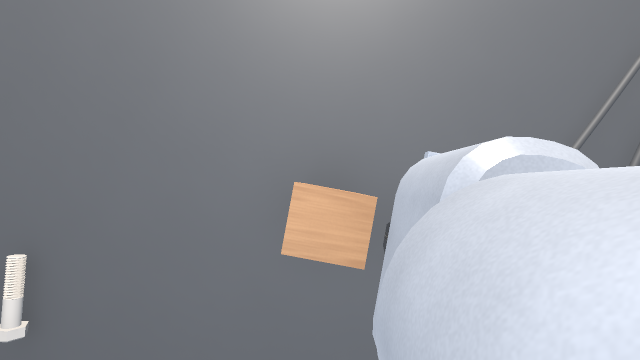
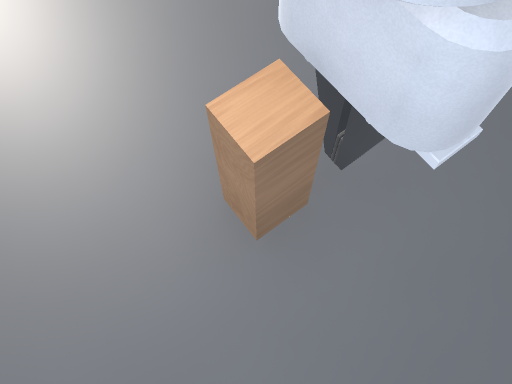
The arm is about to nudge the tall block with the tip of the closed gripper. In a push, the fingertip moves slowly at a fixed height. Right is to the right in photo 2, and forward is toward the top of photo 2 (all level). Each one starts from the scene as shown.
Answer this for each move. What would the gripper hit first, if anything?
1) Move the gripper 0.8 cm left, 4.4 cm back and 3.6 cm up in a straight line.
The tall block
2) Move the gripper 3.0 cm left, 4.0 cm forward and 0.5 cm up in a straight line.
Nothing
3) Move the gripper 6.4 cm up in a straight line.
Nothing
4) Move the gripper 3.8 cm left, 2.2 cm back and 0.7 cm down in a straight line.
The tall block
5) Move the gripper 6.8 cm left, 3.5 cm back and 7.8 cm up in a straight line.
The tall block
